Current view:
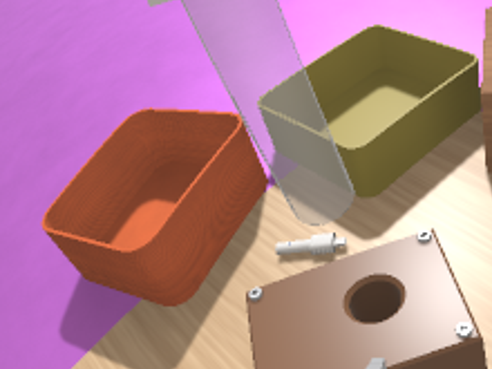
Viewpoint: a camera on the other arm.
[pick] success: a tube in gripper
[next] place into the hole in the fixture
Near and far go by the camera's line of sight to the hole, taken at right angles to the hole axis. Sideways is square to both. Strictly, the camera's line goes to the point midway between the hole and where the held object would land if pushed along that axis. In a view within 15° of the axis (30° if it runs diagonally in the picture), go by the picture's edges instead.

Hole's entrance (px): [374, 298]
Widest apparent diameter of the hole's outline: 54 px
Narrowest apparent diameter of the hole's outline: 41 px
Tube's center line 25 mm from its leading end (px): [298, 149]
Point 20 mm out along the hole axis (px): [362, 265]
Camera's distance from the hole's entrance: 23.7 cm
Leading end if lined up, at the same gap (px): [337, 193]
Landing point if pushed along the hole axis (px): [363, 306]
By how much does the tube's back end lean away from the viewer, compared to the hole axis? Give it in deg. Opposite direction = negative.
-7
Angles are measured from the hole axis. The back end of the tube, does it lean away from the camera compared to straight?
No
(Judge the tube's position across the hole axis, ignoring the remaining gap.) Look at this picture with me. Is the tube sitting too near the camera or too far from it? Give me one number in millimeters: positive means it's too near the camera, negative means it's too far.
+1.8 mm
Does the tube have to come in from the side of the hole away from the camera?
No
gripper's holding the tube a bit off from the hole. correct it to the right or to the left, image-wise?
to the right
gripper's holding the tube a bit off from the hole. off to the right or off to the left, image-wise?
to the left
